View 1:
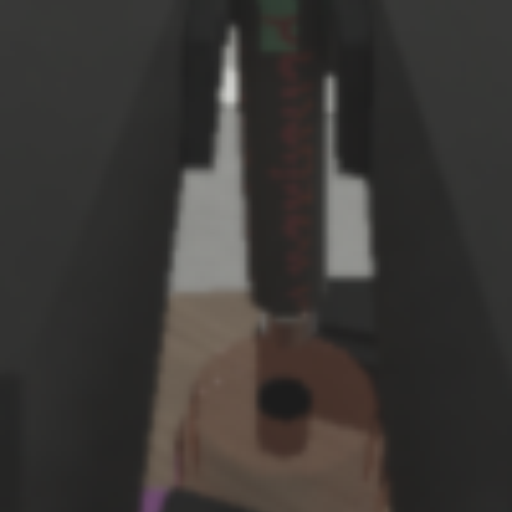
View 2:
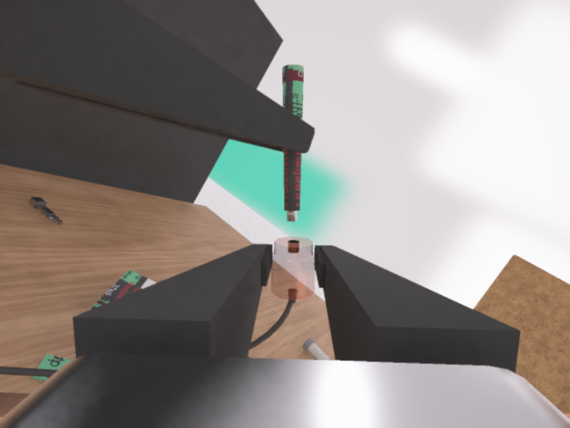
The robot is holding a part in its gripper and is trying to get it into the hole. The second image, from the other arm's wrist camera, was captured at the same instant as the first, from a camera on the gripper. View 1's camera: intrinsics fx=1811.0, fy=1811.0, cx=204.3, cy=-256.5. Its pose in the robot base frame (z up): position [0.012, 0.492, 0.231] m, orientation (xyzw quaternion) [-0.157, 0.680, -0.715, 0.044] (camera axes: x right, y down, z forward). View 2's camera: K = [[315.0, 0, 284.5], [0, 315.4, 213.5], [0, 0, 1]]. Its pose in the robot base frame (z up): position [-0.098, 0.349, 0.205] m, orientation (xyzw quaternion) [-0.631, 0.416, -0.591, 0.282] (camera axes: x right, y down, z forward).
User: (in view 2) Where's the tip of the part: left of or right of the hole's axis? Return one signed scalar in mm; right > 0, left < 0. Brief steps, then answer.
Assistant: Tip at (291, 220), hole at (293, 241)
Gap along the axis ≈ 10.0 mm
Pushed straight in, it lands at (291, 241)
Its miss has a component of 2.1 px left
Scale that way ≈ 2.13 px/mm
Offset = 2.1 / 2.13 = 1.0 mm
=> -1.0

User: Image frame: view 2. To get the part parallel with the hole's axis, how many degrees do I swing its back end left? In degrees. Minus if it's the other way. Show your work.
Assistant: Tip at (291, 220)
50 mm back along its center line: (292, 108)
If it were straight, that would be at (294, 107)
The difference has a component of 1.3 px left
At about 2.29 px/mm, that's 1.3 / 2.29 = 0.6 mm
Its back end leans asin(0.6 / 50) = 1° that way, so its tip points right
=> -1

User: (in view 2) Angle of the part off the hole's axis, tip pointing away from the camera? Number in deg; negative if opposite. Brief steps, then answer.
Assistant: If it were straight, the part would be seen about 78° from end-on
It's seen about 80° from end-on
Its back end leans 80 - 78 = 2° farther from the camera, so its tip points closer to the camera
=> -2
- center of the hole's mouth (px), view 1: (283, 398)
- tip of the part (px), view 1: (288, 329)
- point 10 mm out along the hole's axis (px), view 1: (286, 321)
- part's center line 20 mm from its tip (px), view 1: (283, 160)
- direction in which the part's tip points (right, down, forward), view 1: [0.04, 0.89, 0.45]
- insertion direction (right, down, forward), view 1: [0.00, 0.89, 0.46]
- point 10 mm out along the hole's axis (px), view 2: (294, 220)
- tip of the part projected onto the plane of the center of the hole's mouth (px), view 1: (285, 407)
